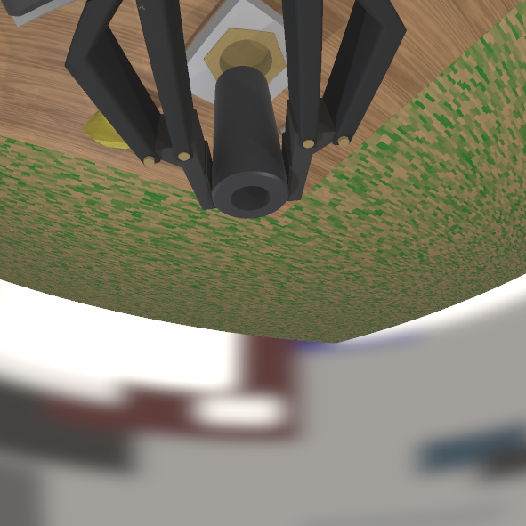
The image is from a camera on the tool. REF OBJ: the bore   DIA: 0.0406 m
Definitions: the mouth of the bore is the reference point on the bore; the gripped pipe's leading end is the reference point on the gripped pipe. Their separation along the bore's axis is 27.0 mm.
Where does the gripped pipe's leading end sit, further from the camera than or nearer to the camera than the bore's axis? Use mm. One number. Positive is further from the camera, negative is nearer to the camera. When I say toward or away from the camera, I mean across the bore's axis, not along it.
6.0

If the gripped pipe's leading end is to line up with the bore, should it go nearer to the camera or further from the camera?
Nearer

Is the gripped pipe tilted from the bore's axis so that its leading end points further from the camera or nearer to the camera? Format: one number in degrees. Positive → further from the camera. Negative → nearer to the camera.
4

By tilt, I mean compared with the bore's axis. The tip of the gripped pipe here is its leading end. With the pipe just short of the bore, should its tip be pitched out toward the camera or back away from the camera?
Out toward the camera
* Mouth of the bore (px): (246, 62)
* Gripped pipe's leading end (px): (241, 88)
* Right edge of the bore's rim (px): (272, 59)
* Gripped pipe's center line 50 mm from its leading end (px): (245, 131)
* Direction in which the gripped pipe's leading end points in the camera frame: [-0.06, -0.87, 0.48]
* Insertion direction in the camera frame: [-0.08, -0.90, 0.42]
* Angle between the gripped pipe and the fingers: 86 deg
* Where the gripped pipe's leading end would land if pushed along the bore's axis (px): (239, 69)
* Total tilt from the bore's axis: 4 deg
